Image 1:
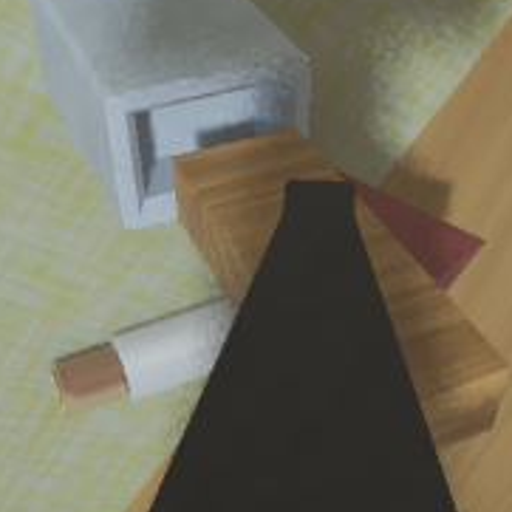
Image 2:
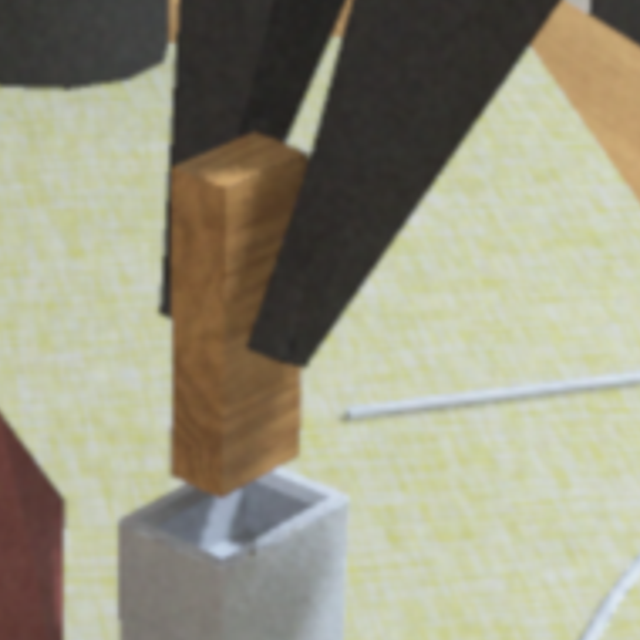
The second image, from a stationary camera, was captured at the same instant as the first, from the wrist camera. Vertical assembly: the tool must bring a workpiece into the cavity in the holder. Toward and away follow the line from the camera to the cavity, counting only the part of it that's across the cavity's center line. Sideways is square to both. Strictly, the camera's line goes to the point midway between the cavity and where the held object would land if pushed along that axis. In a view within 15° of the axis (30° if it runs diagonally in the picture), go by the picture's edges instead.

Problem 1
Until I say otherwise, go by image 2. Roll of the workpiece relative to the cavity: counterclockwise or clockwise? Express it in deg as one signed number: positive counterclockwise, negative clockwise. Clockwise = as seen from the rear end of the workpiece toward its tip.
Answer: 0.0
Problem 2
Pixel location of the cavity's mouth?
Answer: [234, 508]
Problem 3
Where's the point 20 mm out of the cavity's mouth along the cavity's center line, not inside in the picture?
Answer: [236, 393]
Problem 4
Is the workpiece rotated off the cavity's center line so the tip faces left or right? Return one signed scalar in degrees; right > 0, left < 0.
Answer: 0.0
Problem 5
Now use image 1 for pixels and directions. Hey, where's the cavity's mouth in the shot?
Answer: [216, 146]
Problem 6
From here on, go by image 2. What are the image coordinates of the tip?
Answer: [235, 466]
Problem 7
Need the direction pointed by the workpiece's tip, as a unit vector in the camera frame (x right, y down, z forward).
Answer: [-0.05, 0.89, 0.45]
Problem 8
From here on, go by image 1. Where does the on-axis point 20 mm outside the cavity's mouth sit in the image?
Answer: [274, 222]
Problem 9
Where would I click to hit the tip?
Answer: [236, 172]
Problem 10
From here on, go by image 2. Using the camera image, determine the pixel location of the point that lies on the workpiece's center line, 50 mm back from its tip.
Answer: [240, 166]
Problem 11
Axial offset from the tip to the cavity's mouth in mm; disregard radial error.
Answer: 7.4 mm
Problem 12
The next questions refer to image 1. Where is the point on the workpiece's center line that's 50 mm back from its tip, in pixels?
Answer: [424, 419]
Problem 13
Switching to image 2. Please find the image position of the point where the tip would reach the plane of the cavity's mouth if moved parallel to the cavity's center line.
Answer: [235, 508]
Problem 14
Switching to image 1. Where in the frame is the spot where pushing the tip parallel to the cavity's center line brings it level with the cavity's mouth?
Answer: [216, 146]
